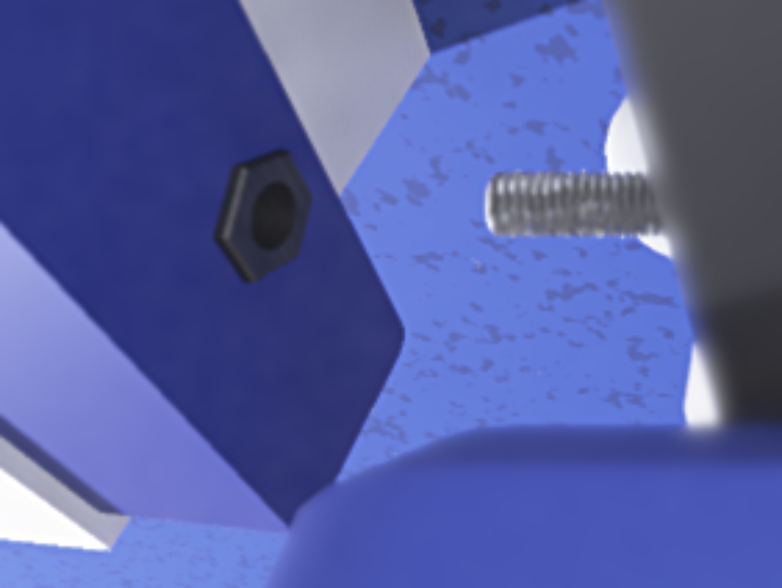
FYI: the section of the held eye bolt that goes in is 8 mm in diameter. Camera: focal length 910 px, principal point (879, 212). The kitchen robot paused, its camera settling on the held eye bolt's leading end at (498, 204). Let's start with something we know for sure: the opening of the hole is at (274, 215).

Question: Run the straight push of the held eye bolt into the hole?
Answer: No. Tilt the held eye bolt's back end 7° toward the bottom of the picture, pivoting on its tip. Move the held eye bolt 4.7 mm toward the bottom of the picture and 6.5 mm further from the camera. Then slide it straight in.
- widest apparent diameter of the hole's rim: 70 px
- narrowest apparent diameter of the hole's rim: 44 px
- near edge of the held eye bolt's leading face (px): (484, 201)
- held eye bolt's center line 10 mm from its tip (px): (583, 204)
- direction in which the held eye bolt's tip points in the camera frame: [-1.00, 0.00, 0.00]
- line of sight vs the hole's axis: 58°
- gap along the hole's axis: 29.3 mm
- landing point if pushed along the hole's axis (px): (245, 172)
